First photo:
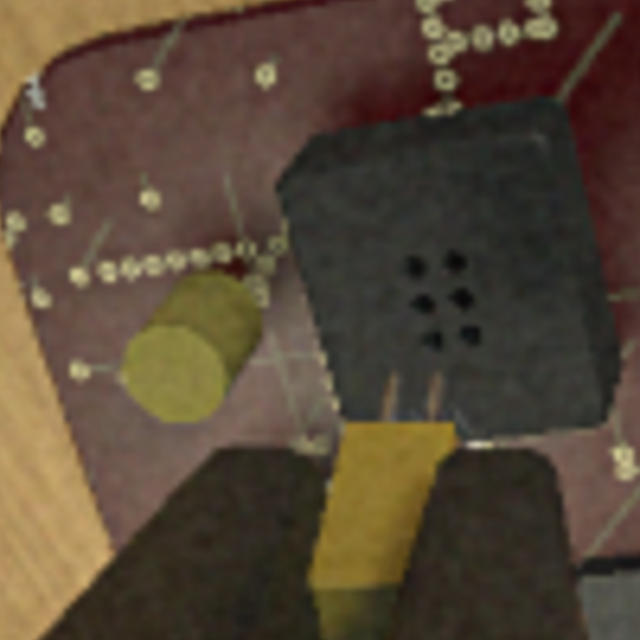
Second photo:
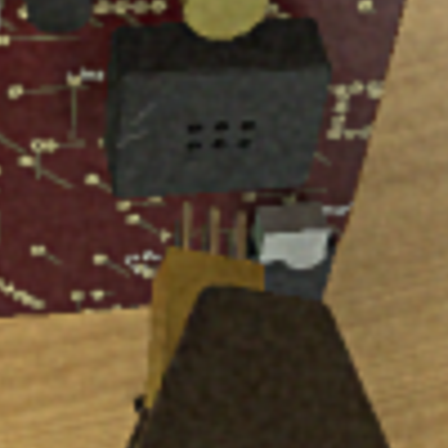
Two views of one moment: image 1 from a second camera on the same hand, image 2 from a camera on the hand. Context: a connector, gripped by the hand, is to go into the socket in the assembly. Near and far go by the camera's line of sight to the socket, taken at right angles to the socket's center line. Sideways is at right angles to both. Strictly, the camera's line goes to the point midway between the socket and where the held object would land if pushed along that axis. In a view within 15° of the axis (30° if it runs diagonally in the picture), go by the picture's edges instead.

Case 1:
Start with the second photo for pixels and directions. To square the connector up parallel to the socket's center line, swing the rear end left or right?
right
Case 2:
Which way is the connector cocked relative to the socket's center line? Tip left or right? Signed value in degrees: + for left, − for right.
-11
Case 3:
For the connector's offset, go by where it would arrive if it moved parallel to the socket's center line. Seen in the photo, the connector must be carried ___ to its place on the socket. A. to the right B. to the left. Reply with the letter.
A
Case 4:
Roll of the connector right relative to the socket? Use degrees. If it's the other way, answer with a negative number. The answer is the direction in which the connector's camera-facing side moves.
11
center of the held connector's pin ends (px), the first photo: (421, 415)
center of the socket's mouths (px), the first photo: (443, 302)
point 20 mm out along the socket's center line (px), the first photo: (366, 458)
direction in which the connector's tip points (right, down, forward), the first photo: [0.00, -0.61, 0.79]
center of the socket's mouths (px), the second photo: (219, 136)
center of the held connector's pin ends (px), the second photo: (209, 218)
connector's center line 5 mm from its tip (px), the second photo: (208, 263)
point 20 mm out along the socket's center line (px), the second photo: (259, 304)
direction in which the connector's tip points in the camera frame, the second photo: [0.01, -0.70, 0.71]
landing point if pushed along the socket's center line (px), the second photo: (191, 139)
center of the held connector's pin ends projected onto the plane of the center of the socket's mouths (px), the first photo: (455, 341)
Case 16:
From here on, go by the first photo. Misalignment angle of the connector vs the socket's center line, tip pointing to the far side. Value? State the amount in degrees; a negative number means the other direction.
-7
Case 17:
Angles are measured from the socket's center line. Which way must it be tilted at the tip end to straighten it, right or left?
right
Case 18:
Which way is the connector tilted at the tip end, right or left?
Left
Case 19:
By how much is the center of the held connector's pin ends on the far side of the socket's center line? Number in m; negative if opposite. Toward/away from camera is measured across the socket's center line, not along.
0.0021
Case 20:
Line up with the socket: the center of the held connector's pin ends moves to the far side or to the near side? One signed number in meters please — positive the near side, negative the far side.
0.0021
